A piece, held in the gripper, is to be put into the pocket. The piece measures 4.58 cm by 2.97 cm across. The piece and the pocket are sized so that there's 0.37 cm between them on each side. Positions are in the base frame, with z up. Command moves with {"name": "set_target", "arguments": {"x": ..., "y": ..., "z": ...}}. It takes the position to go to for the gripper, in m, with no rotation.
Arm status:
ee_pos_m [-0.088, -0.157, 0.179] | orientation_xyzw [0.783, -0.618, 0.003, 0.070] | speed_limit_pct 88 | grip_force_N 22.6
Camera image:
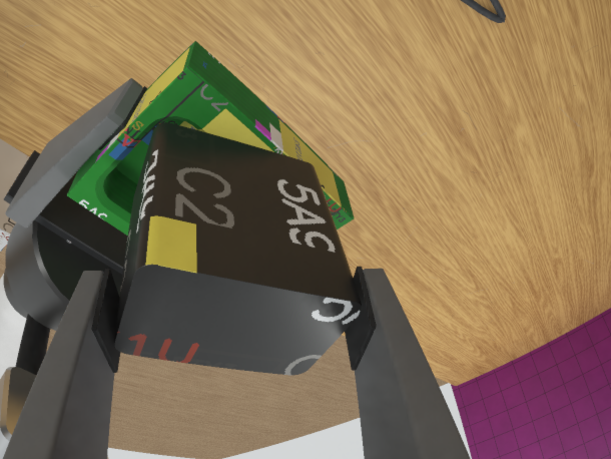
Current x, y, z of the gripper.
[-0.088, -0.157, 0.179]
